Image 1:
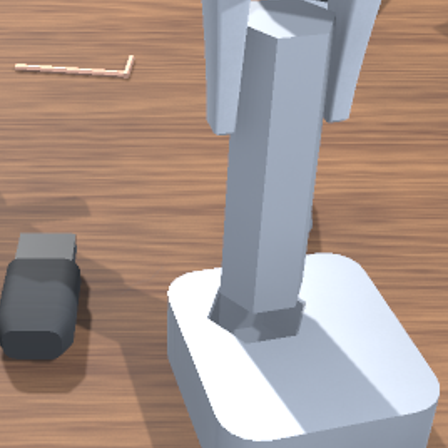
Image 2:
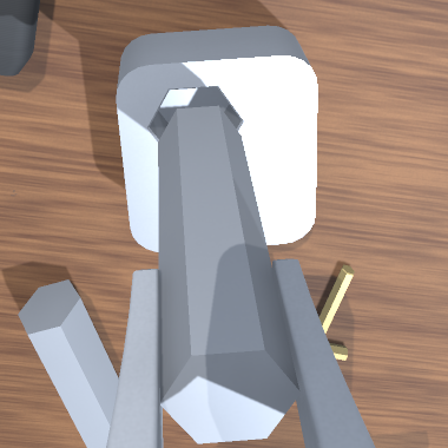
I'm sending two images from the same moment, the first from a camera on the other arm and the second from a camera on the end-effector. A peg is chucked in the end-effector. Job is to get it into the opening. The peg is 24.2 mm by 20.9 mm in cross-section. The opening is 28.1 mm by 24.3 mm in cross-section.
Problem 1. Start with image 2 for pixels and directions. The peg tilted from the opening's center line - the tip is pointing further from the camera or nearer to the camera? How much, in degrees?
0 degrees
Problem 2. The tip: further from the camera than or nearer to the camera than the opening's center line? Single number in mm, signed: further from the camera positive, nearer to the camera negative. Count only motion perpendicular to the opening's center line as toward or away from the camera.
-0.3
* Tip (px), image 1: [261, 286]
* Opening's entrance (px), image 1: [257, 310]
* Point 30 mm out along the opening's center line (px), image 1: [265, 222]
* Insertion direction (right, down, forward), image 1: [-0.02, 0.79, 0.61]
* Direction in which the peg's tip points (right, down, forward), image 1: [-0.02, 0.79, 0.61]
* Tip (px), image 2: [199, 138]
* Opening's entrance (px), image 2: [195, 124]
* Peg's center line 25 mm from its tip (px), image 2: [206, 194]
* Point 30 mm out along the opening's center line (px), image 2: [202, 187]
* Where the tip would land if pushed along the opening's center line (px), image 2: [198, 123]
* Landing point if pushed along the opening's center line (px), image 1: [259, 308]
